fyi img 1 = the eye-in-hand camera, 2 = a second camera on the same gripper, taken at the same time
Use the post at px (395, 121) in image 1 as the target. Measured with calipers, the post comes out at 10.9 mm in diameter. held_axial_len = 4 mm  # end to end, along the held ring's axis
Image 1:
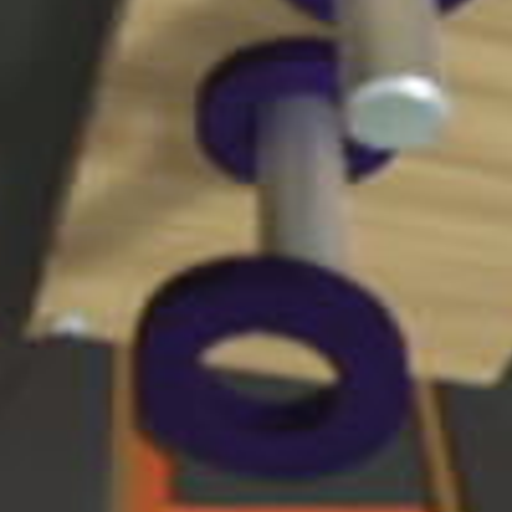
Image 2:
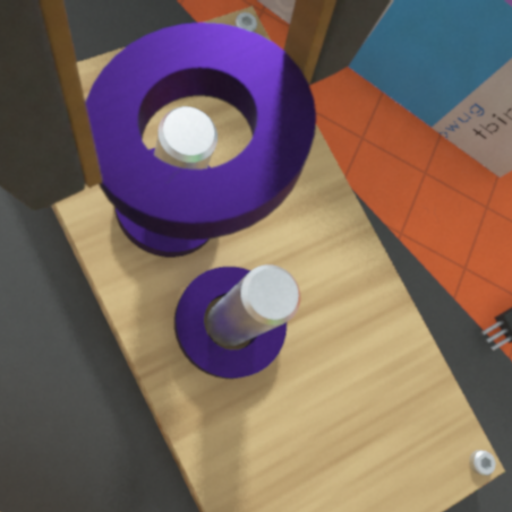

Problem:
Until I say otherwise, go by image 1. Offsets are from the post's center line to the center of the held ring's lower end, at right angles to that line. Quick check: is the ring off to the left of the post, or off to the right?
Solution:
It's off to the left.

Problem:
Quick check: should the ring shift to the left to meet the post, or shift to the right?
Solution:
It should shift to the right.

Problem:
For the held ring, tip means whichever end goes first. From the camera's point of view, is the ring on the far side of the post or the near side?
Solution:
The far side

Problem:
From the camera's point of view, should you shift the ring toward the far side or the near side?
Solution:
The near side

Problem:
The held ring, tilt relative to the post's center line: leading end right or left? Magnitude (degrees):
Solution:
Right, 4 degrees

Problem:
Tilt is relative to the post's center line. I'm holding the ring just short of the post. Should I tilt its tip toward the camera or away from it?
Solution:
Toward the camera.

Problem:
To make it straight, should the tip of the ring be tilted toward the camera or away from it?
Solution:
The tip should be tilted 11° toward the camera.
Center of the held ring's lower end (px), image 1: (269, 352)
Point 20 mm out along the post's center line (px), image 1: (411, 292)
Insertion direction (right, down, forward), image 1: [0.04, -0.67, 0.74]
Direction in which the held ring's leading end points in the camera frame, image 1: [0.14, -0.52, 0.84]
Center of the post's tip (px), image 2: (189, 131)
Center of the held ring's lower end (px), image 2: (196, 142)
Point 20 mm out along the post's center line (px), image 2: (217, 31)
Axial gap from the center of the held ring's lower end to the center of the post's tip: 20.1 mm
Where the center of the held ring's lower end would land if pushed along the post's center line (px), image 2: (173, 215)
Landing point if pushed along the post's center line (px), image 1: (267, 182)
